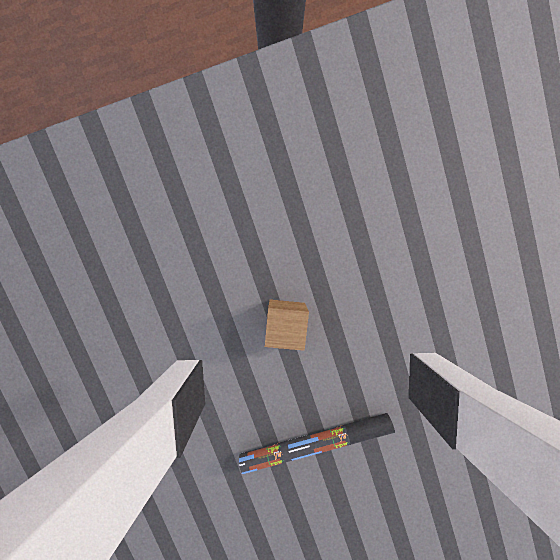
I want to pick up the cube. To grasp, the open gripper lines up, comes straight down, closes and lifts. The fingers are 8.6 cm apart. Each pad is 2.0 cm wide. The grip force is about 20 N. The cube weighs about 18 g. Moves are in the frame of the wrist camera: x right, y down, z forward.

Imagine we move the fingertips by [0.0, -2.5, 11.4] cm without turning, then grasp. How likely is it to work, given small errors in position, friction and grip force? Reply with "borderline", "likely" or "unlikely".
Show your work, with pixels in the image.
Open fingertips: [242, 300] and [343, 297]
Their height above the table: 0.3 cm
Way in: clear.
The fingers overlap it by 2.7 cm from their tips.
Width at the pads: 3.1 cm
Once gripped, the pads press on it about 5° from head-on.
Weight: about 18 g
Center of mass: [286, 323], 1.4 cm horizontally from the middle of where it's gripped
The pads can hold that.
Answer: likely
